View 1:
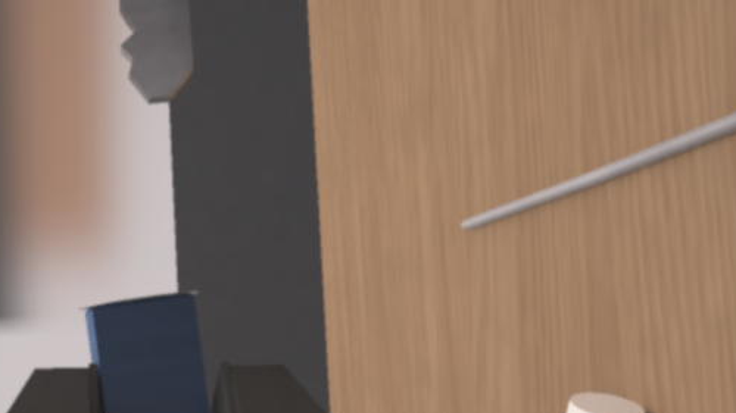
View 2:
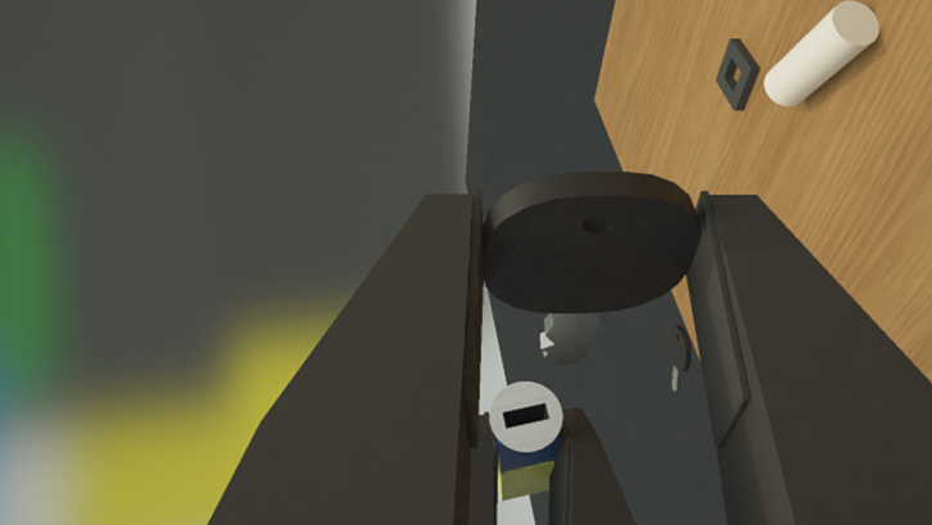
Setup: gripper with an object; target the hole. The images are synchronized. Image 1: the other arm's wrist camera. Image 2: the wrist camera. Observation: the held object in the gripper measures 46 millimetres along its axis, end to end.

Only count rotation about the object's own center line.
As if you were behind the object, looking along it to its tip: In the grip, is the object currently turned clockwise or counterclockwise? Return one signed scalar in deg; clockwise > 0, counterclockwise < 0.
-3
